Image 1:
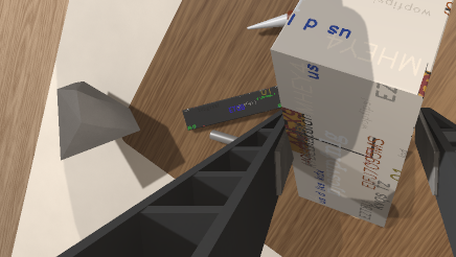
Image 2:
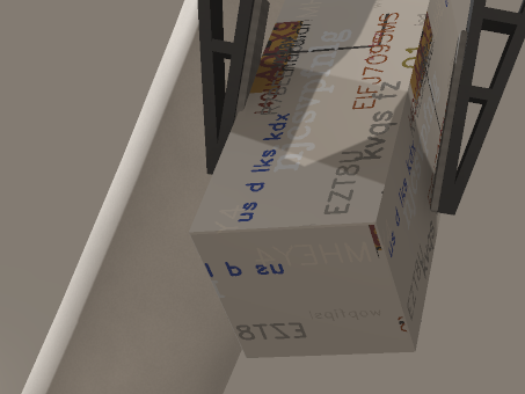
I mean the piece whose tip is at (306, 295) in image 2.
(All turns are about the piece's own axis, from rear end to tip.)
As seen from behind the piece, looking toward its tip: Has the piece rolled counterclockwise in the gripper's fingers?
No
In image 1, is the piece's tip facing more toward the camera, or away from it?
Away
